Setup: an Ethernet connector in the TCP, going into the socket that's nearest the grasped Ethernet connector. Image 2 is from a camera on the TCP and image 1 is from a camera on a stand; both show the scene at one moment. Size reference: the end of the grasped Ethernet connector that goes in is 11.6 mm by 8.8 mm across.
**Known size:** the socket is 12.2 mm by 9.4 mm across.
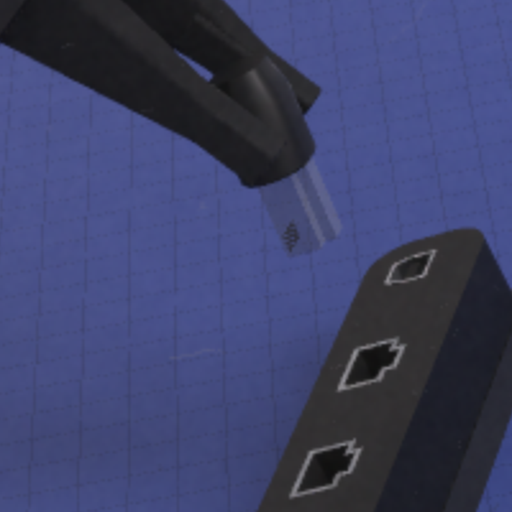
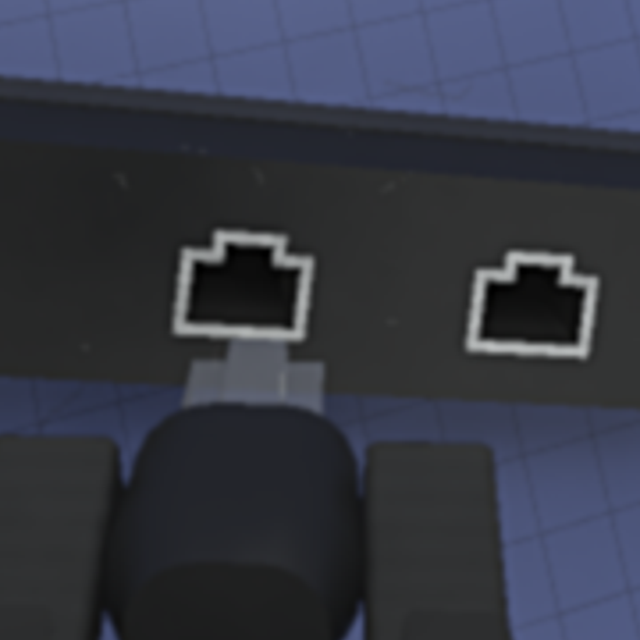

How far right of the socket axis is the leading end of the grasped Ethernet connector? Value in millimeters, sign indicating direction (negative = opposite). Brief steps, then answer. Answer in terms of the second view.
Tip at (257, 396), socket at (243, 295)
Gap along the axis ≈ 26.5 mm
Pushed straight in, it lands at (236, 285)
Its miss has a component of 5.5 px left
Scale that way ≈ 9.24 px/mm
Offset = 5.5 / 9.24 = 0.6 mm
Final answer: -0.6
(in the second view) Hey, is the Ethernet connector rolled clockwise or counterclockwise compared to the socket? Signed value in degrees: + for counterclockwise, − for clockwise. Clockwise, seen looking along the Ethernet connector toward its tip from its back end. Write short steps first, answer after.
Across its tip, its midline runs from (193, 395) to (322, 397)
Matched to the socket, that would run from (193, 388) to (321, 404)
So it's rolled about 6° counterclockwise
Final answer: +6
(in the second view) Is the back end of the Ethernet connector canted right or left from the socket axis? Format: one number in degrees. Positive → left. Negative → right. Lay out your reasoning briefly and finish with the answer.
Tip at (257, 396)
30 mm back along its center line: (231, 594)
If it were straight, that would be at (297, 599)
The difference has a component of 63.6 px left
At about 15.02 px/mm, that's 63.6 / 15.02 = 4.2 mm
Its back end leans asin(4.2 / 30) = 8° that way, so its tip points right
Final answer: +8
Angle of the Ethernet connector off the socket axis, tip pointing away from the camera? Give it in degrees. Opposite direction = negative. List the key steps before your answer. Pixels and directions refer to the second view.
Tip at (257, 396)
30 mm back along its center line: (231, 594)
If it were straight, that would be at (297, 599)
The difference has a component of 19.6 px towards the camera
At about 13.97 px/mm, that's 19.6 / 13.97 = 1.4 mm
Its back end leans asin(1.4 / 30) = 3° that way, so its tip points away from the camera
Final answer: +3
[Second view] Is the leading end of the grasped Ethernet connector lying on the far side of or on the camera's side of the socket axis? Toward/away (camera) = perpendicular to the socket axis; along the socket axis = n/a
Camera's side
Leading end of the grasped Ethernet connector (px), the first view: (312, 242)
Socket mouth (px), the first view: (368, 364)
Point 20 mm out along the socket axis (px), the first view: (321, 275)
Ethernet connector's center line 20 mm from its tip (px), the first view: (269, 142)
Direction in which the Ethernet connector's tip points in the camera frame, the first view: [0.36, 0.88, 0.30]
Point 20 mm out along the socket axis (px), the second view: (260, 376)
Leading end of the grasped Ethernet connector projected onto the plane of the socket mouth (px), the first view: (374, 360)
